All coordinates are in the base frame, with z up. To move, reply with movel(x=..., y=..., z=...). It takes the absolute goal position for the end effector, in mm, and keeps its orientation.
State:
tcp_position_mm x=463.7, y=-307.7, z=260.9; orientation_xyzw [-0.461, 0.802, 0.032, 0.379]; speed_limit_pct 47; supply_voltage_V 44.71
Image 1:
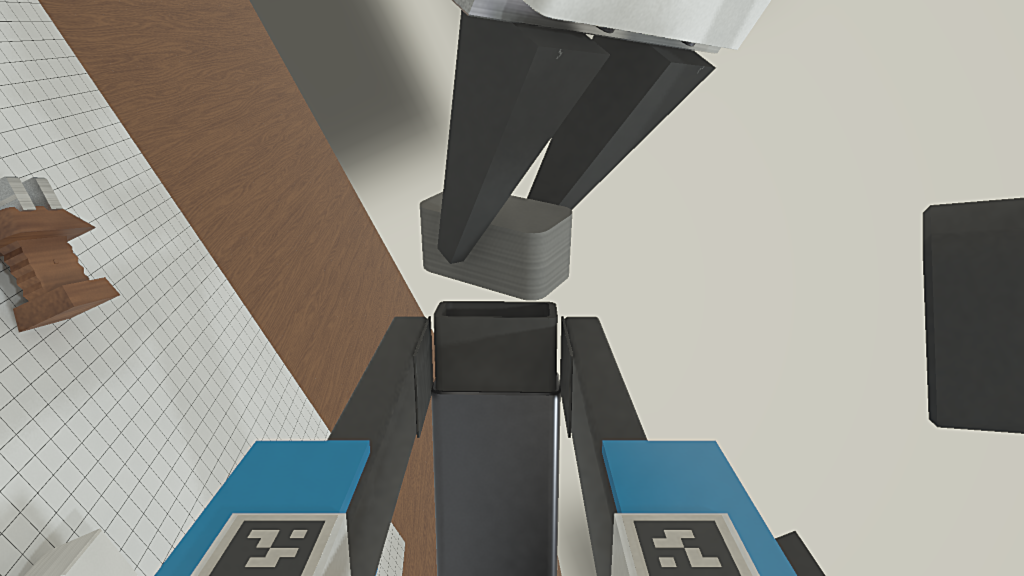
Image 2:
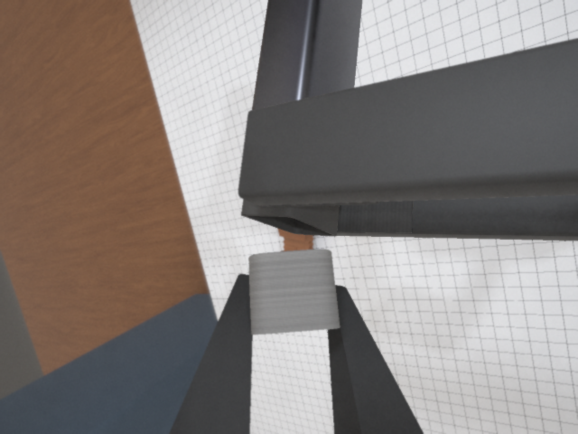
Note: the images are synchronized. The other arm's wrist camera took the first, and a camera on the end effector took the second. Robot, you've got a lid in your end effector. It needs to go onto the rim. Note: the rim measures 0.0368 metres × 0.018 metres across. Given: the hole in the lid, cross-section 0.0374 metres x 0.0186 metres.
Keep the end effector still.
movel(x=463.7, y=-307.7, z=260.9)
